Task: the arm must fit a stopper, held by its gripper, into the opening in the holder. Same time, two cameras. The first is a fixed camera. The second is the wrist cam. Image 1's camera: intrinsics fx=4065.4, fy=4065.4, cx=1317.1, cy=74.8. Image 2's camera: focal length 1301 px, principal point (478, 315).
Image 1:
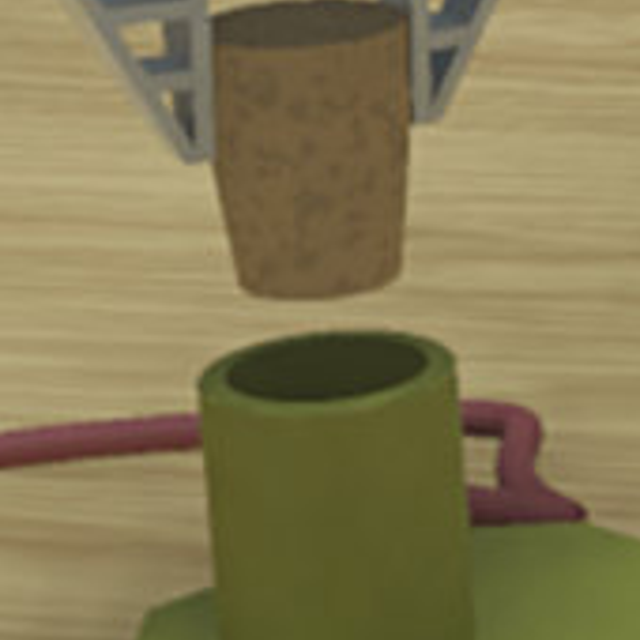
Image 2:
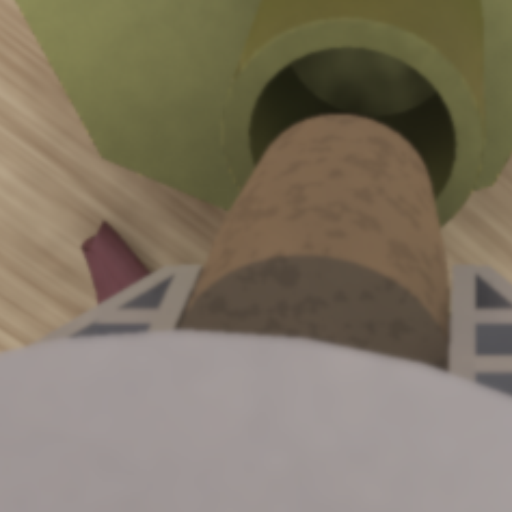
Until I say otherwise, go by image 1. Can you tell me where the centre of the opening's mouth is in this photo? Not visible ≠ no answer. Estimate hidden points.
(327, 369)

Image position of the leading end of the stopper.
(320, 276)

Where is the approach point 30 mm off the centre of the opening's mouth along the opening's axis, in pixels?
(311, 170)

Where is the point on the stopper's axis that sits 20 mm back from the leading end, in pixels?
(309, 143)

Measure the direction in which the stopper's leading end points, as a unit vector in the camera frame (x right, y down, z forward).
[0.01, 0.96, 0.26]

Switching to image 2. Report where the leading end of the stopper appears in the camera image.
(344, 194)

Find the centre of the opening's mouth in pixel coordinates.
(352, 144)

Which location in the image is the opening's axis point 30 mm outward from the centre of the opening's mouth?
(333, 260)

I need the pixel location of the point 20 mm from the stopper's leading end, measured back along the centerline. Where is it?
(329, 279)

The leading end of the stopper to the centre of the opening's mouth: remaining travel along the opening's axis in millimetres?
14.1 mm

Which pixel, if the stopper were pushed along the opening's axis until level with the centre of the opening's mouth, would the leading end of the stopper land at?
(352, 143)

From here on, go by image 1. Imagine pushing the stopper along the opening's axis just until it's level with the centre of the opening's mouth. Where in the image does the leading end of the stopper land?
(327, 369)
